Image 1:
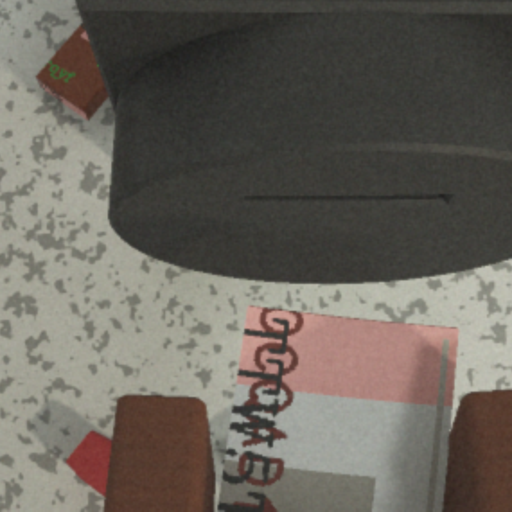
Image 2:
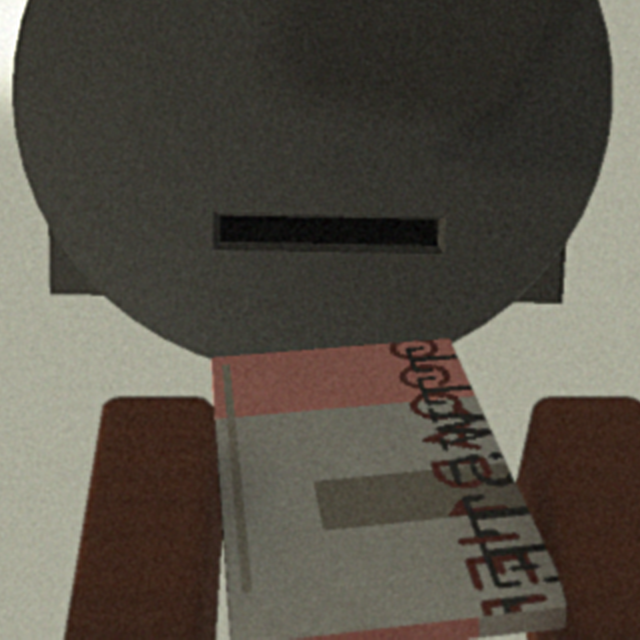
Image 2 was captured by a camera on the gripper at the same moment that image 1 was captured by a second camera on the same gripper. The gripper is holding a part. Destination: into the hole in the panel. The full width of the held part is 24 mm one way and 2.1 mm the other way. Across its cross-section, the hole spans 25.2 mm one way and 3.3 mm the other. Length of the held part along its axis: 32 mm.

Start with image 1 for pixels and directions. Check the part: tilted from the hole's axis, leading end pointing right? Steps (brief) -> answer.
Leading end at x=353, y=319
20 mm back along its center line: x=332, y=491
If it were straight, that would be at x=356, y=492
The difference has a component of 24.4 px left
At about 9.26 px/mm, that's 24.4 / 9.26 = 2.6 mm
Its back end leans asin(2.6 / 20) = 7° that way, so its leading end points right
=> Yes
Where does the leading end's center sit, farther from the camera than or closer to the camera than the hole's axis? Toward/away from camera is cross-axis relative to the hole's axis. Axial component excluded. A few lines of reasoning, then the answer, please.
Image 1: leading end at x=353, y=319, hole at x=345, y=201
Image 2: leading end at x=331, y=356, hole at x=329, y=233
Let g be the gap along the axis, d the offset away from image 1's camera, and s the offset to the right in image 1
s ≈ 0.5 mm
In image 1 it looks 13.6 mm out along the axis: 0.95 g + 0.3 d = 13.6
In image 2 it looks 11.6 mm out along the axis: 0.47 g - 0.88 d + 0.03 s = 11.6
Solving: g = 15.8 mm, d = -4.7 mm
=> Closer
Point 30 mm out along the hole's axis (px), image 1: x=351, y=443
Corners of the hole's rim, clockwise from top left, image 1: x=244, y=197, x=448, y=195, x=443, y=203, x=244, y=205
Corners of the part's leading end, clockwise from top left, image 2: x=211, y=356, x=449, y=337, x=448, y=356, x=211, y=376
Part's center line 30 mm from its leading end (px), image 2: x=398, y=611
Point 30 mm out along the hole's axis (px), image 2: x=337, y=408
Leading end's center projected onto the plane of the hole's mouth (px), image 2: x=328, y=272
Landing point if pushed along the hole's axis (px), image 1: x=349, y=189
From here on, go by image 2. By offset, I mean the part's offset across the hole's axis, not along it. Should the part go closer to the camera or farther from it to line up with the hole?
Closer
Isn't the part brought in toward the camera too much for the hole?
No
